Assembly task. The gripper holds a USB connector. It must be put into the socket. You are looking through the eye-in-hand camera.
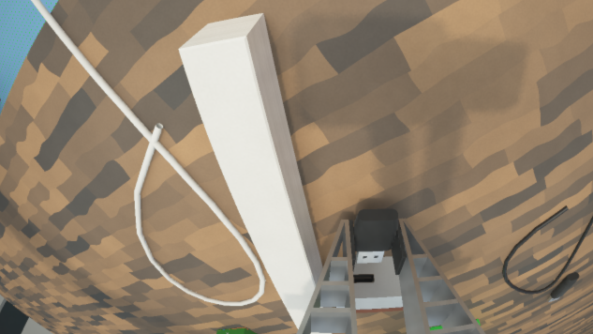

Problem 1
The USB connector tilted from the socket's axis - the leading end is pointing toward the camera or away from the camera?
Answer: Away
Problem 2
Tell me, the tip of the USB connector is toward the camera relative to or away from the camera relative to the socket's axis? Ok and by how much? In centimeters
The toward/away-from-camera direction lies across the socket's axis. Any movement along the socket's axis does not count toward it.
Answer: Away, 0.03 cm
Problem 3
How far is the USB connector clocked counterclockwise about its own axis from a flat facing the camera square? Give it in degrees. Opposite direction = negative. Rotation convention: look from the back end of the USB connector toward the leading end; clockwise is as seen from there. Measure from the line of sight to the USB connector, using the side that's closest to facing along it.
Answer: 16
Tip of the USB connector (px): (368, 259)
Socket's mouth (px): (362, 278)
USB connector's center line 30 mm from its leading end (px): (376, 221)
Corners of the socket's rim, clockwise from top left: (349, 274), (373, 274), (374, 282), (350, 282)
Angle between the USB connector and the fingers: 88 degrees
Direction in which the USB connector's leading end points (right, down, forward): [0.00, 0.85, 0.53]
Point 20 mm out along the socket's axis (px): (367, 257)
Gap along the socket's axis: 1.87 cm
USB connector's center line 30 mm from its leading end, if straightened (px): (377, 219)
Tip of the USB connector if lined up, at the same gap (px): (366, 259)
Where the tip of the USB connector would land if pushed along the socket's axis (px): (363, 278)
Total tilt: 3 degrees
